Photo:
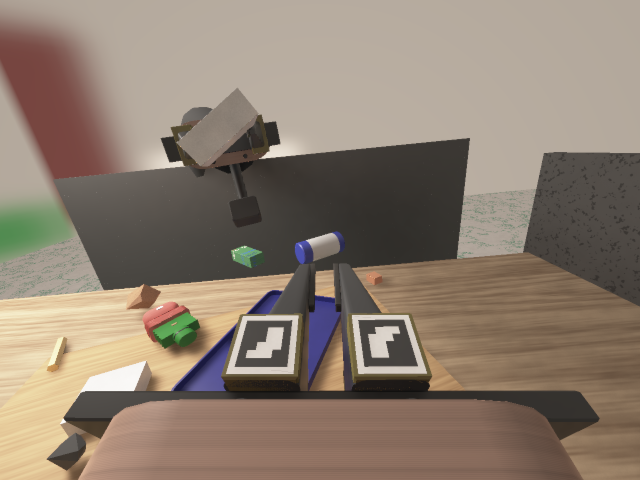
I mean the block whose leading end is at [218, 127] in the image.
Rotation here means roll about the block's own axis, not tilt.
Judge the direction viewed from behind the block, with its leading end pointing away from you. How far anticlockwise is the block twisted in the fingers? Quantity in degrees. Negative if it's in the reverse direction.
-31
